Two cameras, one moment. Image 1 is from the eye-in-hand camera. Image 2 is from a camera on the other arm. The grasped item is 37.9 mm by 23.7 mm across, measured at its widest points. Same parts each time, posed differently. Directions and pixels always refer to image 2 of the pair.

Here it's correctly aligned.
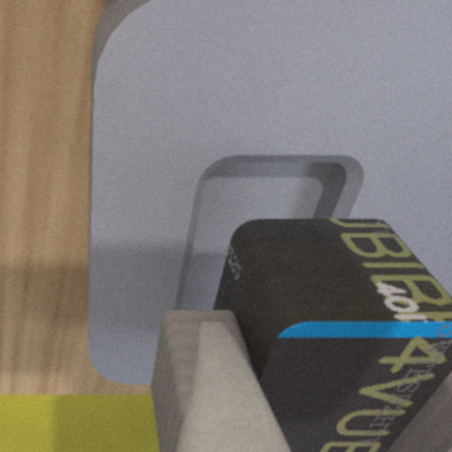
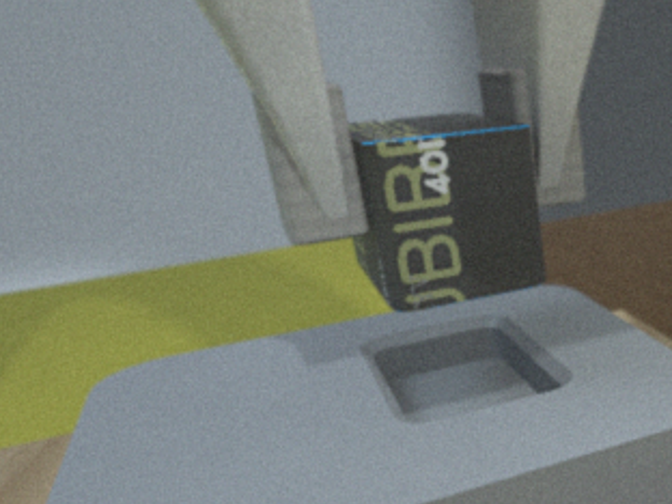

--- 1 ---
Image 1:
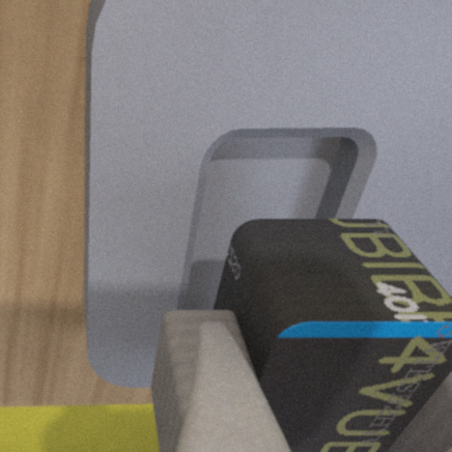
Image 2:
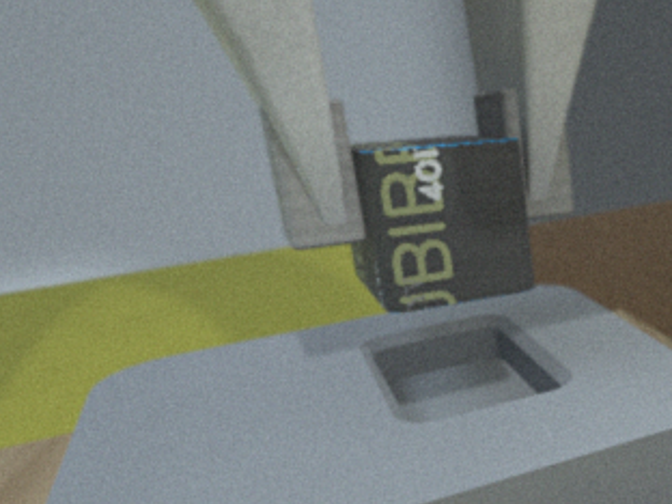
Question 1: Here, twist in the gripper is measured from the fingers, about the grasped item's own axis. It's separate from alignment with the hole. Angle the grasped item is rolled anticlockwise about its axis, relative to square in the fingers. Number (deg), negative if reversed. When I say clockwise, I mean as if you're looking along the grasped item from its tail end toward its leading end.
0
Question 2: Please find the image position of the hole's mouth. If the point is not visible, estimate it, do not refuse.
(459, 359)
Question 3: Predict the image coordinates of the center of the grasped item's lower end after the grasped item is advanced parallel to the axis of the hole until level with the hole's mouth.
(450, 350)

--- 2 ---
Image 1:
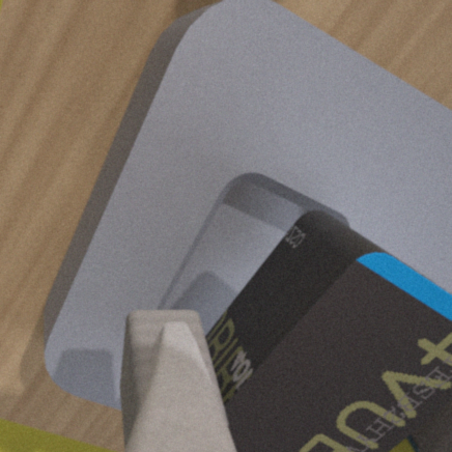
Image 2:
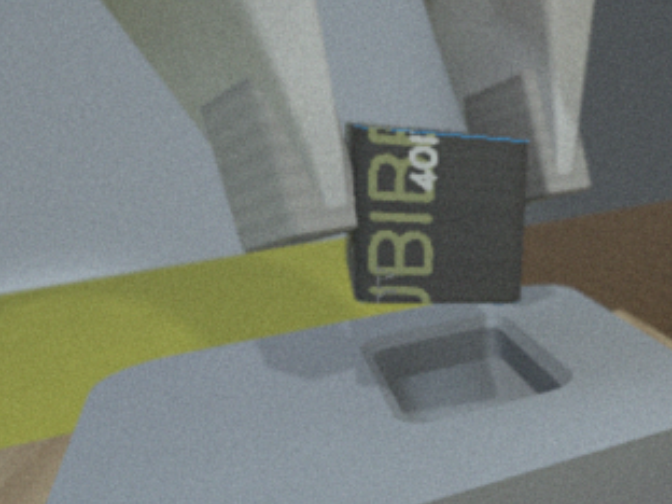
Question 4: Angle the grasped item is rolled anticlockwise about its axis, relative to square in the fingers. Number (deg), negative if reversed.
-29
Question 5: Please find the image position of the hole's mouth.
(459, 359)
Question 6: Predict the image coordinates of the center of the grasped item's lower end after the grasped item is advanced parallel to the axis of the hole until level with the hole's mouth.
(441, 366)

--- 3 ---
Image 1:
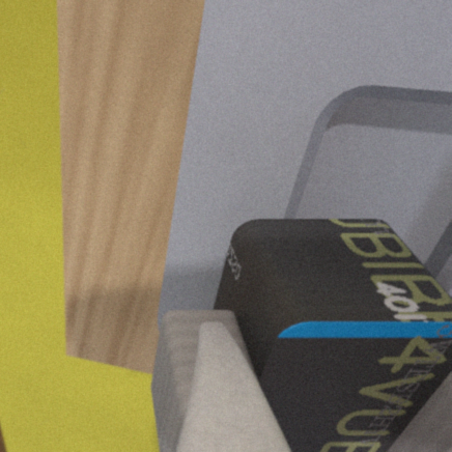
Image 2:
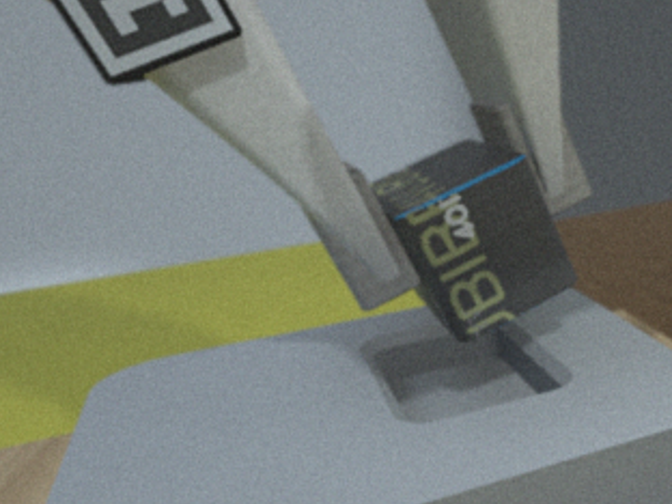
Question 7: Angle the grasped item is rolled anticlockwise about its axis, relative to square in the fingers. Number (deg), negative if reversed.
0
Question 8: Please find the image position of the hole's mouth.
(459, 359)
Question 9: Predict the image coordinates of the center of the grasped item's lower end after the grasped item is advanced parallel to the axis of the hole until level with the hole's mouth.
(497, 326)

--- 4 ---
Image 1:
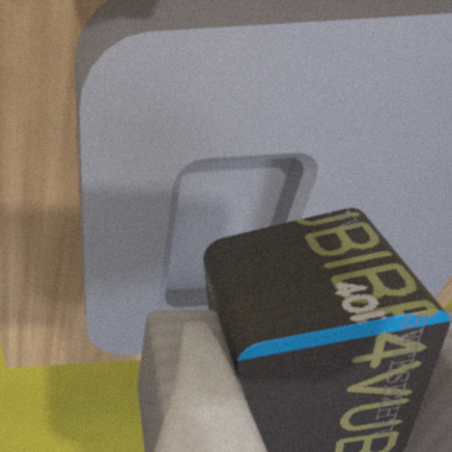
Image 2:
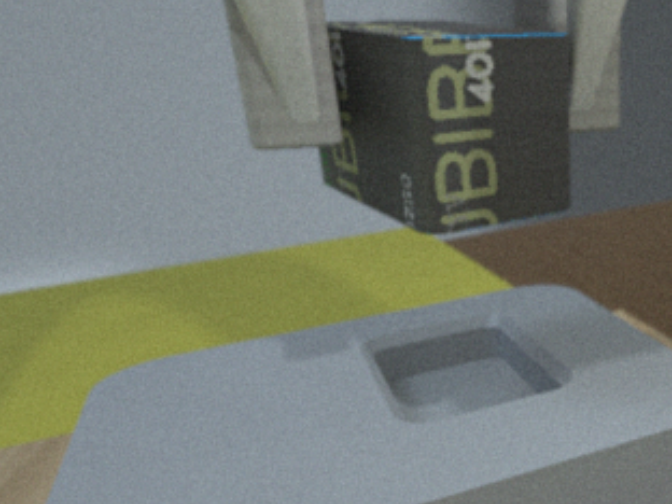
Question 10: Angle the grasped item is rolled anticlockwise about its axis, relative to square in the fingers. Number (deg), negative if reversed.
16
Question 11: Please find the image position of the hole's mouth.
(459, 359)
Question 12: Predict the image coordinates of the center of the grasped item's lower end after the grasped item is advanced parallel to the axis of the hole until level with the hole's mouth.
(470, 374)
